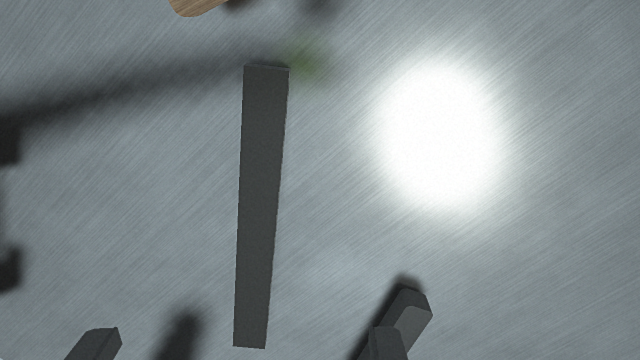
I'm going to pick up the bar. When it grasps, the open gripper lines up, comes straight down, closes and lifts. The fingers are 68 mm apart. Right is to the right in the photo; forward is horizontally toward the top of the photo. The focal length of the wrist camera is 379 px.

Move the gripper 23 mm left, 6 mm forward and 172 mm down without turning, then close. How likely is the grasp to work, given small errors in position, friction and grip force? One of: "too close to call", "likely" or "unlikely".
too close to call

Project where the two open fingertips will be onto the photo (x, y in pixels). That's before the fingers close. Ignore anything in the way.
[205, 130] and [305, 129]

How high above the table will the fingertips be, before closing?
11 mm
